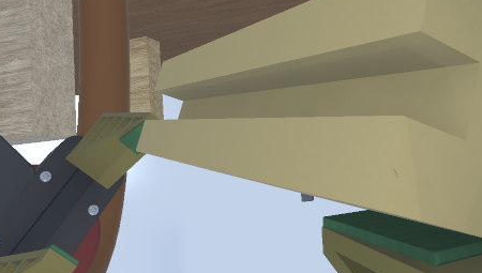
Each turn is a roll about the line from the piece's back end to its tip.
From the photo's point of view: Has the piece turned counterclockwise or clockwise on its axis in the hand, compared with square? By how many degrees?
Clockwise, 18°

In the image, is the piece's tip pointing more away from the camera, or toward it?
Away
